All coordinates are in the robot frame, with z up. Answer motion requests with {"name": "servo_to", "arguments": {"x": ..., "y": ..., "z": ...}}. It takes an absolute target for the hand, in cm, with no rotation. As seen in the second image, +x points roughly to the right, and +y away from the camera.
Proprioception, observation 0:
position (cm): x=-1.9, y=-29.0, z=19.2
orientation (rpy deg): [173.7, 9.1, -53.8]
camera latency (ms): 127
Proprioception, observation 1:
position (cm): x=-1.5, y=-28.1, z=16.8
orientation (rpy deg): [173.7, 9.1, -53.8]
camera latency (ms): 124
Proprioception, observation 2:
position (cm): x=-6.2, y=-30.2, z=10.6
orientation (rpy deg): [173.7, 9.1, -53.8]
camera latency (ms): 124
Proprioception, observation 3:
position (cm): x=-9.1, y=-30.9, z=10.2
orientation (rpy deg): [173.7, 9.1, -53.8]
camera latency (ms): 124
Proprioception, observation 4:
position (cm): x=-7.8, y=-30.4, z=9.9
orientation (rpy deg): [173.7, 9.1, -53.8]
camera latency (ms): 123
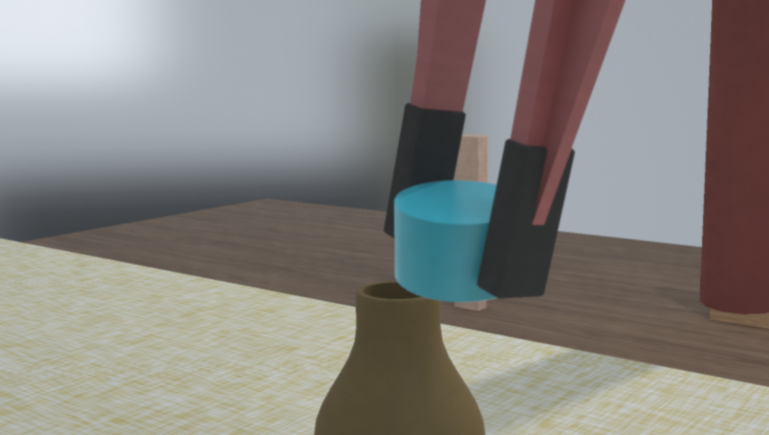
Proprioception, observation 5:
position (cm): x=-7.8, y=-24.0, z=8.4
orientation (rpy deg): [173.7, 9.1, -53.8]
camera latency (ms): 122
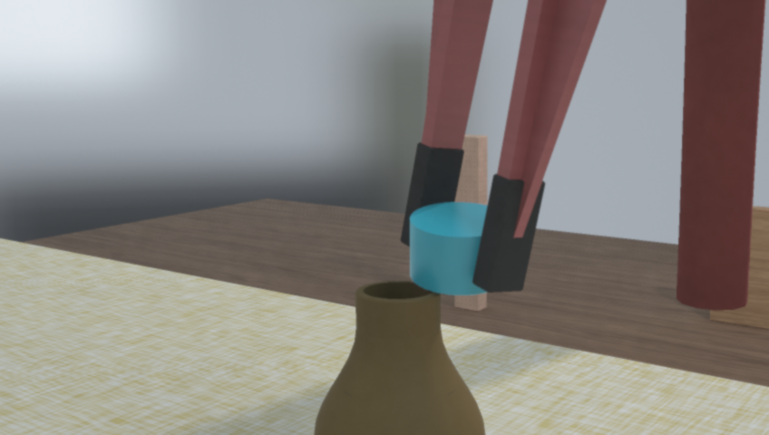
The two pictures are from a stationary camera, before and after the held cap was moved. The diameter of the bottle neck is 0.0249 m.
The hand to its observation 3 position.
{"name": "servo_to", "arguments": {"x": -9.1, "y": -30.9, "z": 10.2}}
